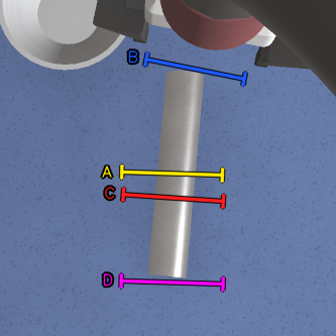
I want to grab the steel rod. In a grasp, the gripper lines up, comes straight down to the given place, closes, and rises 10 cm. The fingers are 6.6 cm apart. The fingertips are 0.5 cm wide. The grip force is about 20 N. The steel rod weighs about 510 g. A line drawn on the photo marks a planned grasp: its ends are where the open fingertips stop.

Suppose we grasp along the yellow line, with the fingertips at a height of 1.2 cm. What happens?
It's held firmly, and lifts cleanly.
